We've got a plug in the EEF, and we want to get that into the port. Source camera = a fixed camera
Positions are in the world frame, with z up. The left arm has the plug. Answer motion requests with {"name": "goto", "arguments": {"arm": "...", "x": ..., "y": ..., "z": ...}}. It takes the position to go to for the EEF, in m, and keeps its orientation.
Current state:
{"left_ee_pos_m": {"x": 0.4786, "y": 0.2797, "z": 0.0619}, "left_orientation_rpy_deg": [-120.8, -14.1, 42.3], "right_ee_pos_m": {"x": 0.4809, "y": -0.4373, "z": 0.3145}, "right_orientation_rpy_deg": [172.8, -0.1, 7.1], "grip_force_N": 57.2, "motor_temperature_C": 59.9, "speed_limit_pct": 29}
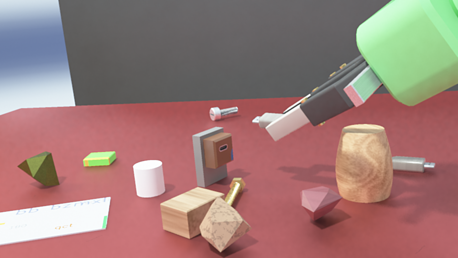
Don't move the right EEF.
{"name": "goto", "arguments": {"arm": "right", "x": 0.4809, "y": -0.4373, "z": 0.3145}}
